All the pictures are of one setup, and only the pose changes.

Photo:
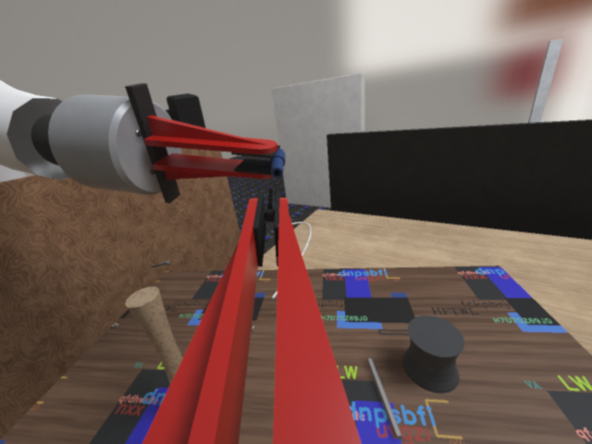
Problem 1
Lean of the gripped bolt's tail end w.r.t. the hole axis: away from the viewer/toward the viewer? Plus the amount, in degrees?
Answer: 0°

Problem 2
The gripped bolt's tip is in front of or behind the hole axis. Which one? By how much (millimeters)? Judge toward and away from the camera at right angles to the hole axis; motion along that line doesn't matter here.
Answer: 0.2 mm in front

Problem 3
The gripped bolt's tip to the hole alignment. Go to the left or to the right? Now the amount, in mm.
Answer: 2.4 mm right
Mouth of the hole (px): (277, 173)

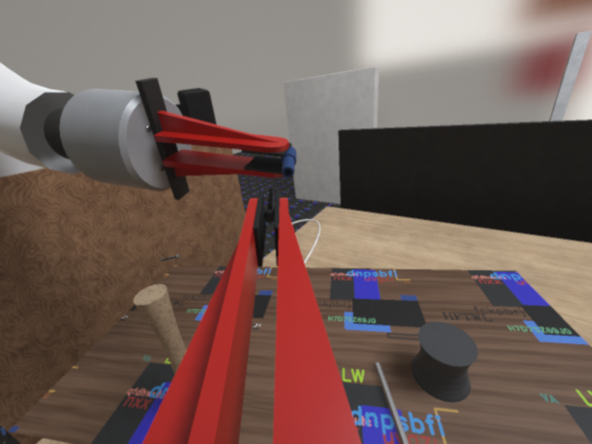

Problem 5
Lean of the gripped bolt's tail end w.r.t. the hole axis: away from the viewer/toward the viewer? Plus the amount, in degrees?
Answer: 1° toward

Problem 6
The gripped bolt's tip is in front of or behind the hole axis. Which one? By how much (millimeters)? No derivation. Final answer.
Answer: 3.1 mm behind

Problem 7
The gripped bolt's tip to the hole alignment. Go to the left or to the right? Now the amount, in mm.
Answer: 9.1 mm right
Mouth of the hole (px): (288, 172)

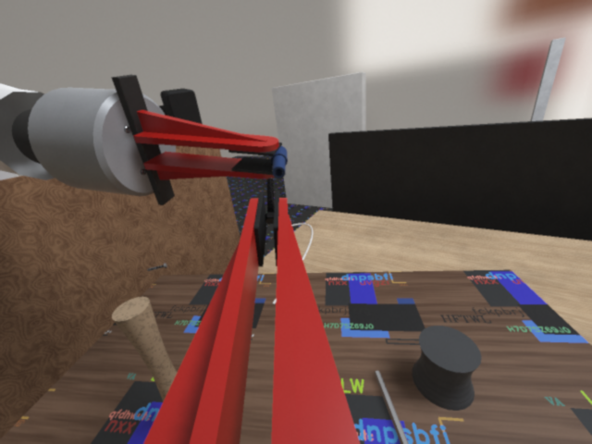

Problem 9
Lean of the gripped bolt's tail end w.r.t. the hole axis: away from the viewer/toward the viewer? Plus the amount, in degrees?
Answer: 20° away

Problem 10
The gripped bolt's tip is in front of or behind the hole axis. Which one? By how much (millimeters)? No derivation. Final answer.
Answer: 0.7 mm in front

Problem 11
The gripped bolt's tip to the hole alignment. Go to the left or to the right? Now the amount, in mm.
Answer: 5.2 mm right
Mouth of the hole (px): (278, 172)

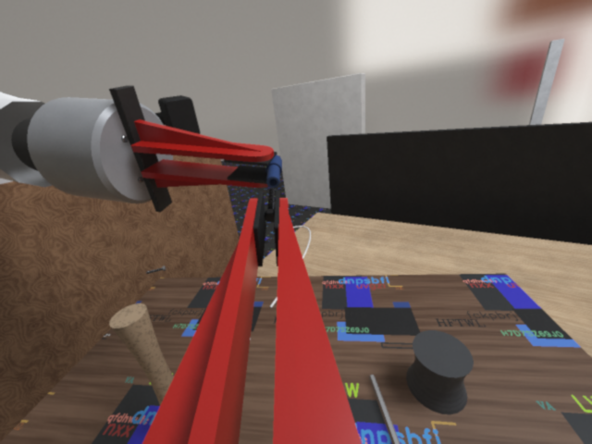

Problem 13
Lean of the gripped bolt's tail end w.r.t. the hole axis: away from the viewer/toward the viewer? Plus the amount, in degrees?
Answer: 0°

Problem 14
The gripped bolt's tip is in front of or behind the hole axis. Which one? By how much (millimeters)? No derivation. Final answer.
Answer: 0.0 mm

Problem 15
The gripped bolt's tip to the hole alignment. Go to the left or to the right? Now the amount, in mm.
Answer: 0.0 mm
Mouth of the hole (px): (273, 182)
